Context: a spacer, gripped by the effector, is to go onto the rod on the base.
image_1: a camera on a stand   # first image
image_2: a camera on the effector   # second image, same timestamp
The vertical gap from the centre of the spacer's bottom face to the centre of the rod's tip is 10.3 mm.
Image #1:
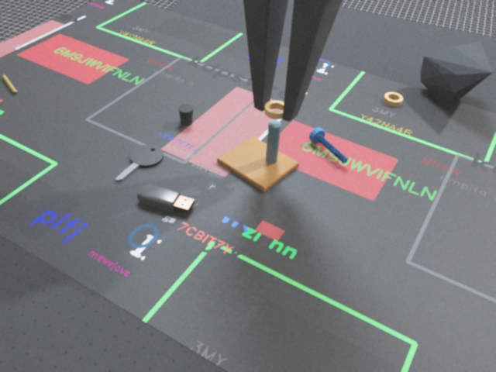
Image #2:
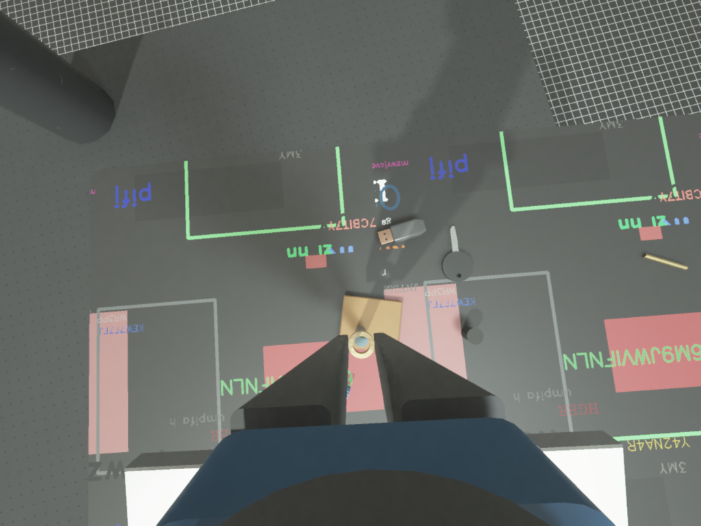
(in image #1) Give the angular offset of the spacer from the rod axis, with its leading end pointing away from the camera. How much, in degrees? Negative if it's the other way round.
0.0
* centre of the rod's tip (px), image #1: (274, 123)
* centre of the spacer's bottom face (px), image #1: (276, 113)
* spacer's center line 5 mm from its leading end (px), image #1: (276, 107)
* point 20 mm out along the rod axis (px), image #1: (276, 102)
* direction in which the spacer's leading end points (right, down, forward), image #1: [-0.05, 0.74, 0.68]
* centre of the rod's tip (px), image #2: (361, 340)
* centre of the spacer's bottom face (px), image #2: (361, 343)
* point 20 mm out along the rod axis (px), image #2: (361, 346)
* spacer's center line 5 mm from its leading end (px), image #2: (361, 344)
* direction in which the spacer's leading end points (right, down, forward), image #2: [0.03, 0.09, 1.00]
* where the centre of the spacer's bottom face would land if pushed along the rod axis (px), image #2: (361, 340)
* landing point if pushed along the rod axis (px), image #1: (274, 123)
